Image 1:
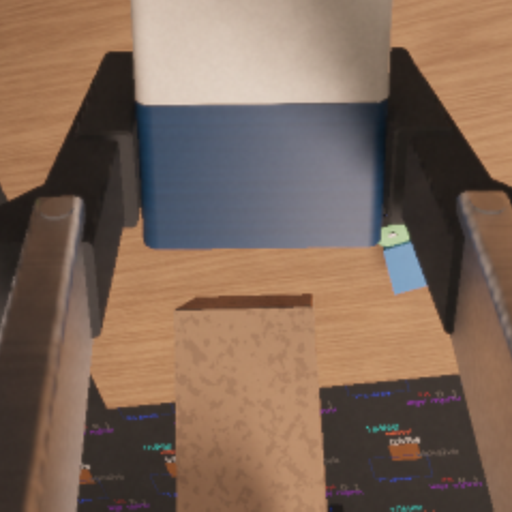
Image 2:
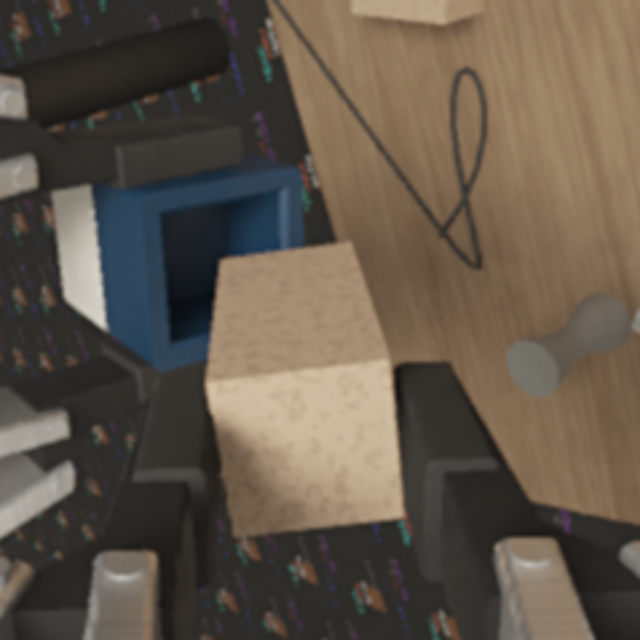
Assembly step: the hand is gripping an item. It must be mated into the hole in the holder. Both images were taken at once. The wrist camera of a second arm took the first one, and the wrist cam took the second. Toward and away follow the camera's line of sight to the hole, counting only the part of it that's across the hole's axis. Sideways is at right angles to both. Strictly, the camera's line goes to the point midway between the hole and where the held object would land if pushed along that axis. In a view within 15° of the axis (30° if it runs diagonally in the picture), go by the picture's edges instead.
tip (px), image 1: (248, 300)
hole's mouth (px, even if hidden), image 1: (257, 187)
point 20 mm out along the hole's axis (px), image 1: (258, 271)
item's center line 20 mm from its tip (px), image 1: (252, 403)
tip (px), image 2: (294, 311)
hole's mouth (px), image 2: (229, 269)
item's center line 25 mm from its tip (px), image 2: (298, 357)
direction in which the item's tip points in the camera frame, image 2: [0.00, -0.38, 0.93]
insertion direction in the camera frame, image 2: [-0.54, -0.32, 0.78]
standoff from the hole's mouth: 27.4 mm
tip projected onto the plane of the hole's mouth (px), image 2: (229, 277)
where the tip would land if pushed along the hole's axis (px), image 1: (247, 187)
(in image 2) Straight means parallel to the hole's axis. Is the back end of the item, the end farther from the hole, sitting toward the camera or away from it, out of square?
Toward the camera
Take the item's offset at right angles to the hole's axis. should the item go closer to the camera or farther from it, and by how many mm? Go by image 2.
closer to the camera, 1.1 mm
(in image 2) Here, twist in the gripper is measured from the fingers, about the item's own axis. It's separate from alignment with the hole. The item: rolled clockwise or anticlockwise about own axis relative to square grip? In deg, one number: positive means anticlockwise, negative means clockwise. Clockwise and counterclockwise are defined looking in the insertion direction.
6
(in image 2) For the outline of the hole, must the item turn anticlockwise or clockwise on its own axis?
clockwise
